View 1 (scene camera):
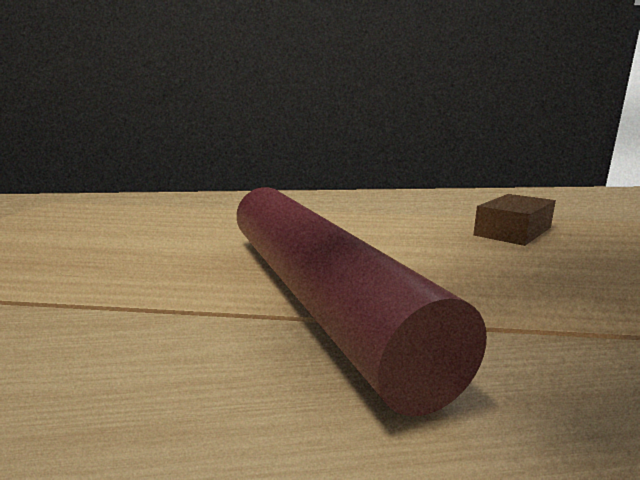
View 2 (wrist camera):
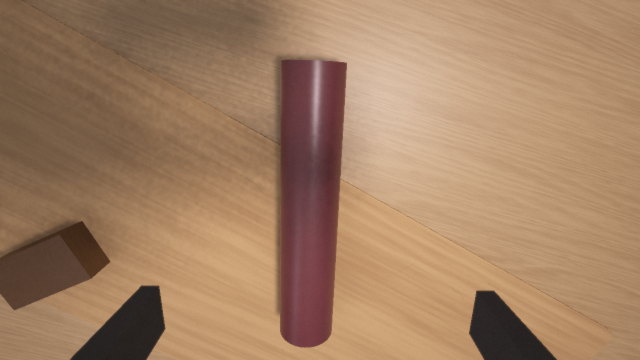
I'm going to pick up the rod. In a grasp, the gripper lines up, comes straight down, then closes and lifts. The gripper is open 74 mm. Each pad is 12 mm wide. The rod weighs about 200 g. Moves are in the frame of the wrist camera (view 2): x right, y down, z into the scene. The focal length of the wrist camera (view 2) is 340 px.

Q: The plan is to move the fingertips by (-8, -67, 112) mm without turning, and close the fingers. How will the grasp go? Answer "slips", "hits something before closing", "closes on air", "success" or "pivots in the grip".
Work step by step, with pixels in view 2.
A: Open fingertips: (239, 115) and (369, 117)
Their height above the table: 35 mm
Way in: clear.
The fingers overlap it by 4 mm from their tips.
They meet a corner or a slope.
That's too steep for friction to hold.
Answer: slips

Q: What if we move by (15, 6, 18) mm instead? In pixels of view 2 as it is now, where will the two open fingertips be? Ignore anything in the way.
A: (241, 307) and (496, 310)
